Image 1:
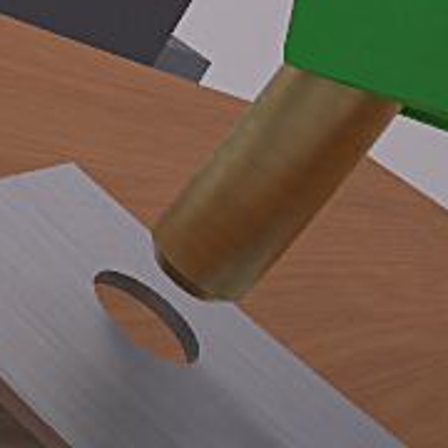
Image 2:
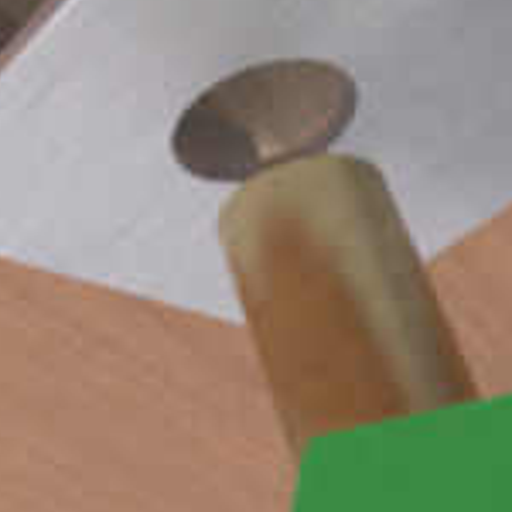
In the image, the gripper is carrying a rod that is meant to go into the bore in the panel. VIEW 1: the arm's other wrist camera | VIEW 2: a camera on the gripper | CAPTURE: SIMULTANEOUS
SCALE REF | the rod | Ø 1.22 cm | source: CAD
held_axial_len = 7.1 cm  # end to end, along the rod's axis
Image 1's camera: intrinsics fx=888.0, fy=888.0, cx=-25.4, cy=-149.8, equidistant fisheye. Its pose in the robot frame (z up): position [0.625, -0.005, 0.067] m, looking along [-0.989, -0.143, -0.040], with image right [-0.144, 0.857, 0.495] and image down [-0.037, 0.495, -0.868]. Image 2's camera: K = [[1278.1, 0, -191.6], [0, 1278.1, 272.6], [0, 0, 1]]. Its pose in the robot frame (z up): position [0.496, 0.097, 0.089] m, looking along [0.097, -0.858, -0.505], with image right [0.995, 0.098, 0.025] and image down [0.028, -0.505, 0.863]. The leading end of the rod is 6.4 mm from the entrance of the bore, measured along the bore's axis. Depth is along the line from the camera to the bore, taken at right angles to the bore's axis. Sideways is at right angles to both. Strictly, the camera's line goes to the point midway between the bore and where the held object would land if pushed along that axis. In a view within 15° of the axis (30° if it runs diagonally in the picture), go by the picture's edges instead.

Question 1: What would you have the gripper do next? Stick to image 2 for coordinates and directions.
It's lined up and straight, so push it straight in.
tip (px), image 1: [186, 274]
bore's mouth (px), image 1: [147, 316]
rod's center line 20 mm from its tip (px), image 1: [313, 122]
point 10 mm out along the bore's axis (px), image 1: [209, 247]
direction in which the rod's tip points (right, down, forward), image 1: [-0.57, 0.82, 0.10]
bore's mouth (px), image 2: [263, 124]
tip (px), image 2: [292, 189]
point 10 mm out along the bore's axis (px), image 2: [302, 226]
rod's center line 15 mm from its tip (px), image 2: [358, 360]
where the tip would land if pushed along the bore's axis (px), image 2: [267, 125]
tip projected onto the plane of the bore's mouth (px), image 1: [146, 317]
